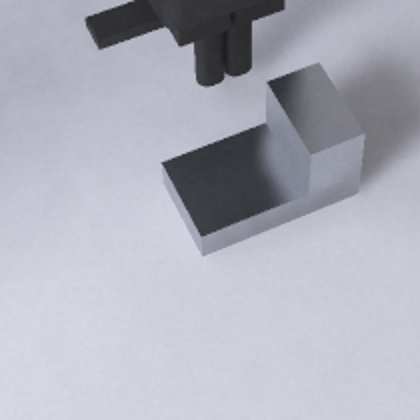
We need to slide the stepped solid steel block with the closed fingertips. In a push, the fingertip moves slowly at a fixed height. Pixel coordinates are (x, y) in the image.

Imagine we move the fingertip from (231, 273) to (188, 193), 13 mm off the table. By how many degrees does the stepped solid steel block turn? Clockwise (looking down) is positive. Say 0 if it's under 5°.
30
